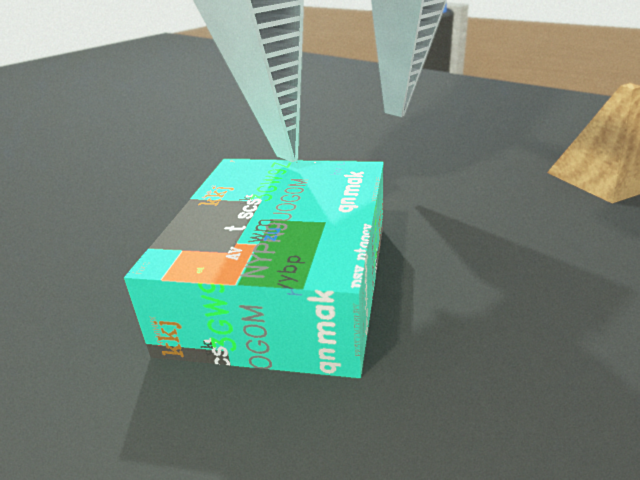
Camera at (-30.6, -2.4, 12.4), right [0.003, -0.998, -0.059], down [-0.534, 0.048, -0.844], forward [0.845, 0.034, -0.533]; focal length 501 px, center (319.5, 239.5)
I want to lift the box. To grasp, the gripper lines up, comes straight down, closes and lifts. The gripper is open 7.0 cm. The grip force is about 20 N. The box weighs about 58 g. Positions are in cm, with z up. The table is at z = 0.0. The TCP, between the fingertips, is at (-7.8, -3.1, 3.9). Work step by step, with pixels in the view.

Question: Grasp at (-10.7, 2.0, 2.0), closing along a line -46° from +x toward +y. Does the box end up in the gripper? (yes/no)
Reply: Open fingertips: (167, 235) and (295, 178)
Their height above the table: 2.0 cm
Way in: clear.
The fingers overlap it by 1.5 cm from their tips.
They meet a corner or a slope.
That's too steep for friction to hold.
Answer: no
